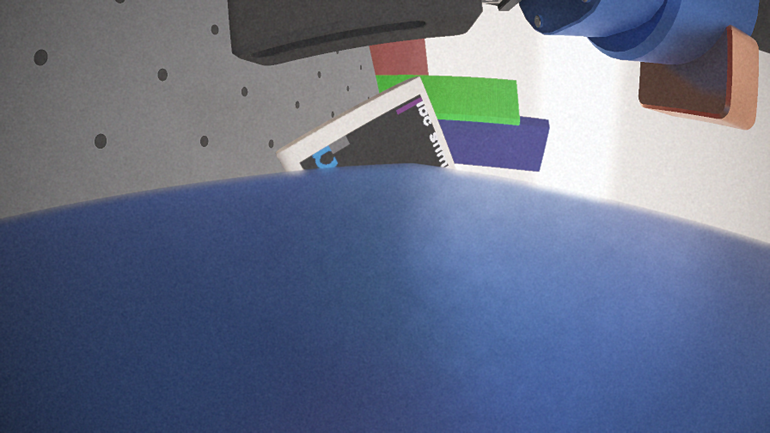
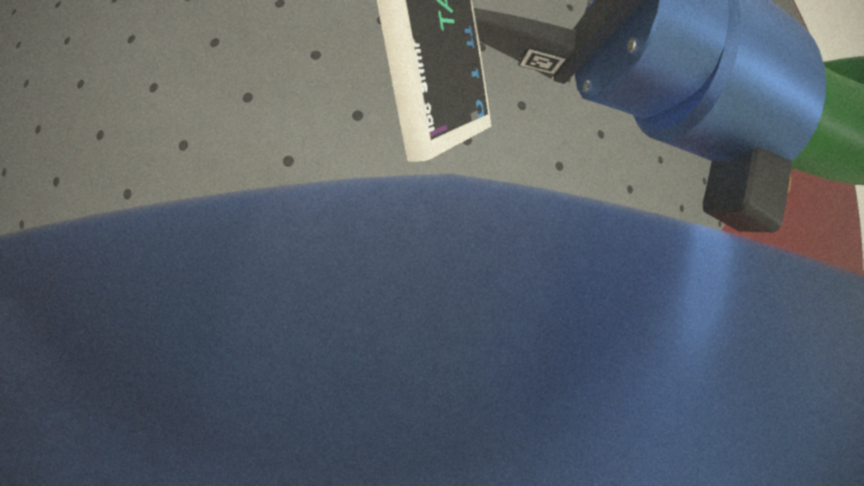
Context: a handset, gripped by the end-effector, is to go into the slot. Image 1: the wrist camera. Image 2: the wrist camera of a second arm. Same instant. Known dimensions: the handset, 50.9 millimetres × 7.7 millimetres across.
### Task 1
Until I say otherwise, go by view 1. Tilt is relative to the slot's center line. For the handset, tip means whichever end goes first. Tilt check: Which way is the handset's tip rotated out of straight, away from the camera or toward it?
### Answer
The tip is rotated 10° toward the camera.
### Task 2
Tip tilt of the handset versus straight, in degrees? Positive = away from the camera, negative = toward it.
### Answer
-10°
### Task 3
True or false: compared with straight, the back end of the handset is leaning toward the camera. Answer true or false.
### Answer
false
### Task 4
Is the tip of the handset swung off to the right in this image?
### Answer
No.
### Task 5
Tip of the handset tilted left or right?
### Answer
Left
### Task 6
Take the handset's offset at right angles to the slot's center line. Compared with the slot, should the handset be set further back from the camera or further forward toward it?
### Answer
Further forward
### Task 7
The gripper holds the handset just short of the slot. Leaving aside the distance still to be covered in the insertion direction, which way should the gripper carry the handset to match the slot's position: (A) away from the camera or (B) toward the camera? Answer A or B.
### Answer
B
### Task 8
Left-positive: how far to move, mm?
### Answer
1.9 mm
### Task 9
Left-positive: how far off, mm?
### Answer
-1.9 mm
